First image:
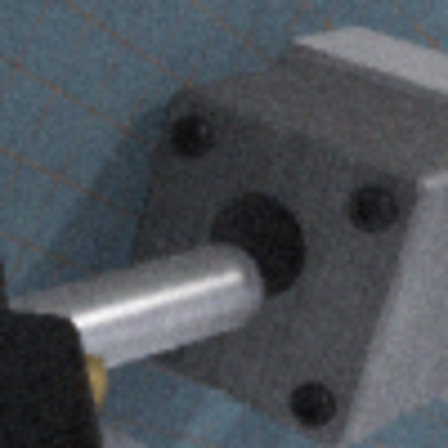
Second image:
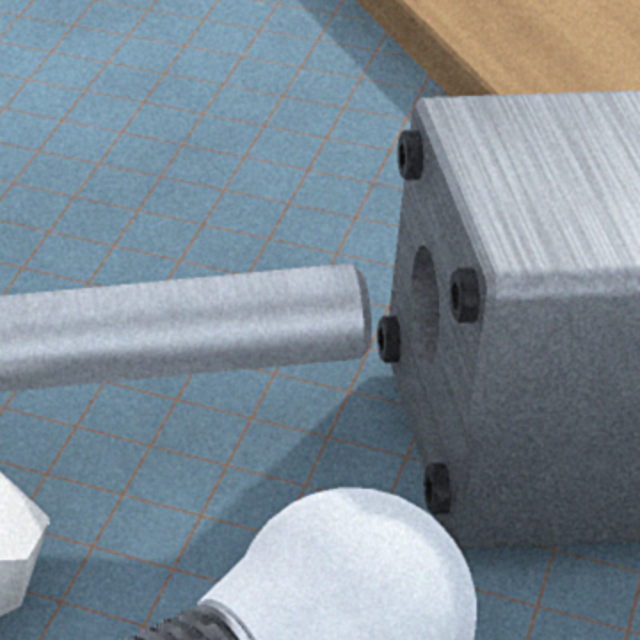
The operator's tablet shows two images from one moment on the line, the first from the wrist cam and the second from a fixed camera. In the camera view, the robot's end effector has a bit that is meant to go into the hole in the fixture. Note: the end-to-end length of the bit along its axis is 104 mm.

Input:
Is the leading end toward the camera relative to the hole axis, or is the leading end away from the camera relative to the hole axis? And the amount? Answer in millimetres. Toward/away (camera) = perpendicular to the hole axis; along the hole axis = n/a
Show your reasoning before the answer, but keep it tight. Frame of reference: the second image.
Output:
The second image: leading end at (364, 310), hole at (424, 306)
The first image: leading end at (231, 284), hole at (256, 245)
Let g be the gap along the axis, d the offset away from the second image's camera, and s the offset downward in the second image
s ≈ 0.2 mm
In the second image it looks 6.6 mm out along the axis: 0.97 g + 0.22 d = 6.6
In the first image it looks 3.5 mm across the axis (down is positive): -1.0 d - 0.06 s = 3.5
Solving: g = 7.6 mm, d = -3.5 mm
=> toward, 3.5 mm
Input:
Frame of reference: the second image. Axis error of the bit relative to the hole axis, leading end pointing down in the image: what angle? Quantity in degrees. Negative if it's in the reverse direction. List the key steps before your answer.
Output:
Leading end at (364, 310)
30 mm back along its center line: (100, 334)
If it were straight, that would be at (99, 319)
The difference has a component of 15.4 px down in the image
At about 8.83 px/mm, that's 15.4 / 8.83 = 1.7 mm
Its rear end leans asin(1.7 / 30) = 3° that way, so its leading end points up in the image
=> -3
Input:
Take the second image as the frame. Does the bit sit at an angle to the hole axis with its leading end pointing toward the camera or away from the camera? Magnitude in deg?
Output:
toward, 3°
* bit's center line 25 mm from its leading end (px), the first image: (101, 322)
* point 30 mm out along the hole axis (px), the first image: (118, 295)
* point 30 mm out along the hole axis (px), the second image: (163, 315)
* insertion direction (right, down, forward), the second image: [1.00, -0.03, 0.00]
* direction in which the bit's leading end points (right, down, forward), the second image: [0.99, -0.09, -0.04]
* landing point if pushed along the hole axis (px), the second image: (432, 308)
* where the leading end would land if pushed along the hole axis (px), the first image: (263, 271)
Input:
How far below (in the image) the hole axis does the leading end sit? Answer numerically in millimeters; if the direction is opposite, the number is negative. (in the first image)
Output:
3.5
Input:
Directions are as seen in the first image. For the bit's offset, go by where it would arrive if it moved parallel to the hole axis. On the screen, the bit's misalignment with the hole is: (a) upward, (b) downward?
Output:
(b) downward
